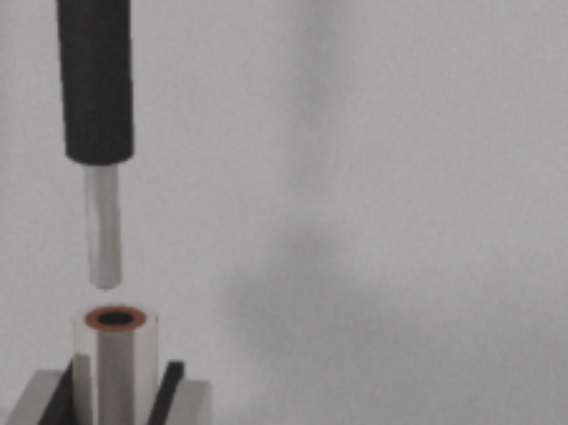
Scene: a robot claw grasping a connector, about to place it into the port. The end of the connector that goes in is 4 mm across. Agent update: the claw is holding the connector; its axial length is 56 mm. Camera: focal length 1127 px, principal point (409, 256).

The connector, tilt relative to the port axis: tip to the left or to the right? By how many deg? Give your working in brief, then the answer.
Tip at (106, 284)
30 mm back along its center line: (95, 53)
If it were straight, that would be at (103, 45)
The difference has a component of 8.0 px to the left
At about 9.13 px/mm, that's 8.0 / 9.13 = 0.9 mm
Its rear end leans asin(0.9 / 30) = 2° that way, so its tip points to the right
Answer: 2° right
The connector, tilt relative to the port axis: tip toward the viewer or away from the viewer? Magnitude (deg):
7° away
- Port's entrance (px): (115, 318)
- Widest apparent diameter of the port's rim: 38 px
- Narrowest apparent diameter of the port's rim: 16 px
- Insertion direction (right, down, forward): [-0.09, 0.93, 0.37]
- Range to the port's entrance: 14.9 cm
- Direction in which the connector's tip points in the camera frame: [-0.09, 0.87, 0.48]
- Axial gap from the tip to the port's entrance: 5.2 mm
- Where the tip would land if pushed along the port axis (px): (106, 321)
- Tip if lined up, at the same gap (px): (115, 281)
